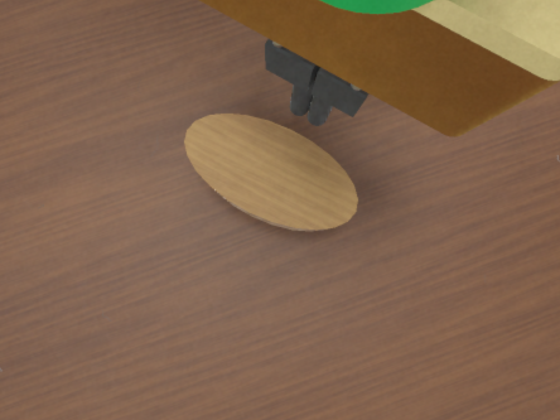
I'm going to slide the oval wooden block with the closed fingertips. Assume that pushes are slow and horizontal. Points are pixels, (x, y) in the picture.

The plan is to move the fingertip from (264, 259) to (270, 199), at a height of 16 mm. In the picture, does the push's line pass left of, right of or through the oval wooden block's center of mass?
Through it

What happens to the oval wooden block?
It slides along with almost no turn.
